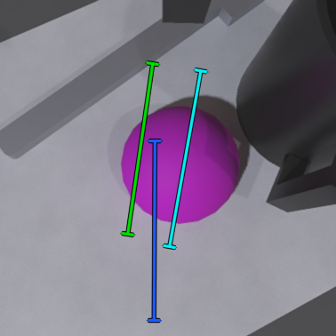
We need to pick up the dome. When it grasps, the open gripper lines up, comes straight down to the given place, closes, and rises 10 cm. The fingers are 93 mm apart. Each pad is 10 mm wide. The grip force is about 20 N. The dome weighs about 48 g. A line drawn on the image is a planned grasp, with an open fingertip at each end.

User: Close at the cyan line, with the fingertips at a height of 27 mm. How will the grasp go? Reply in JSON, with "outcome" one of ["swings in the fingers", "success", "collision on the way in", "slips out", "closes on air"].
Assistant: {"outcome": "slips out"}
